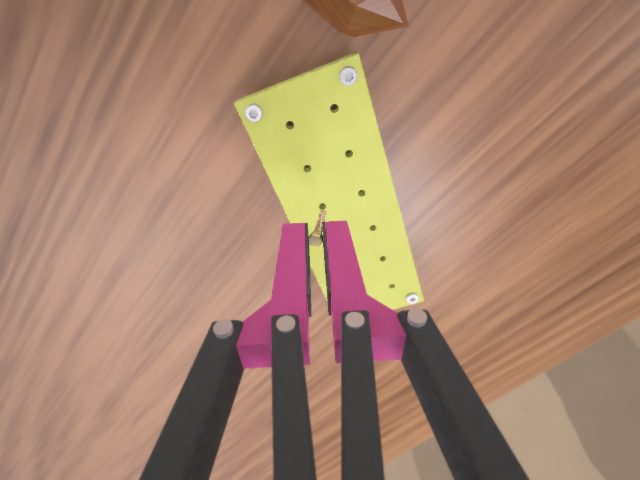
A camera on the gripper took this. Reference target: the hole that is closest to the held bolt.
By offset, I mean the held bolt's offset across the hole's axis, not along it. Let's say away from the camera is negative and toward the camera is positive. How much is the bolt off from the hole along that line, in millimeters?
+4 mm
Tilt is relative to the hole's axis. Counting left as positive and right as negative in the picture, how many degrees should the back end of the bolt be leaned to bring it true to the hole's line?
-10.9°
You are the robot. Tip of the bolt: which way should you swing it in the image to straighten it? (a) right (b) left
b
